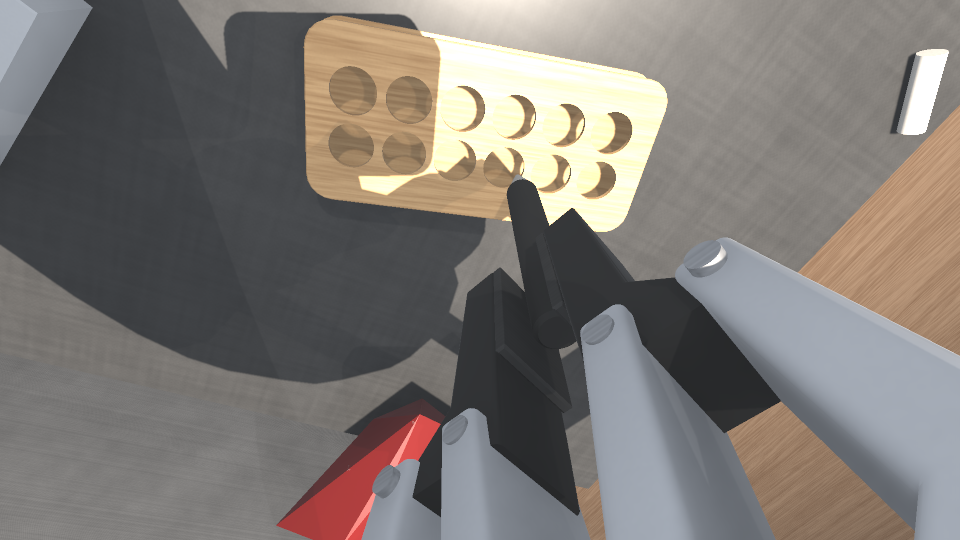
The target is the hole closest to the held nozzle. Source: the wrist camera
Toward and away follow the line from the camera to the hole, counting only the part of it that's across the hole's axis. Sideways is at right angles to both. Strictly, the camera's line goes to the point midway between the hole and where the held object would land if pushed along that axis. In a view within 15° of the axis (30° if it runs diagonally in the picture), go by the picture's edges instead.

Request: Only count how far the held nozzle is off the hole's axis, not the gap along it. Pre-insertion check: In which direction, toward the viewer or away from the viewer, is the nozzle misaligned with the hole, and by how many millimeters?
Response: Toward the viewer, 1 mm
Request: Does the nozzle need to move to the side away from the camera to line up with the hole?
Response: Yes
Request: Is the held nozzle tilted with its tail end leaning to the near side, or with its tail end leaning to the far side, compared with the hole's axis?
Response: near side
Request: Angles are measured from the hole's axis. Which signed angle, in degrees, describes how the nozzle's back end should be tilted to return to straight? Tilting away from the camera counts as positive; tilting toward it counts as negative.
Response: +2°
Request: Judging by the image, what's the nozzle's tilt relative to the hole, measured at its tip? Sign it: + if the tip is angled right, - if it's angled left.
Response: 3°
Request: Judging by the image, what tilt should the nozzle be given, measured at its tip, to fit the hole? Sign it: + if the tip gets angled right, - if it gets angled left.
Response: -3°
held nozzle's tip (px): x=517, y=176
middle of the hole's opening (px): x=503, y=167
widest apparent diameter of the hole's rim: 42 px
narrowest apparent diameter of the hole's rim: 39 px
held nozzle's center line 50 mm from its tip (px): x=534, y=241
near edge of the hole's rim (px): x=496, y=149
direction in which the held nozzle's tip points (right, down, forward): [-0.03, -0.53, 0.85]
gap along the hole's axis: 16 mm
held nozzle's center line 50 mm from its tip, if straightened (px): x=546, y=243
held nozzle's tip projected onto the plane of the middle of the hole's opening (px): x=510, y=161
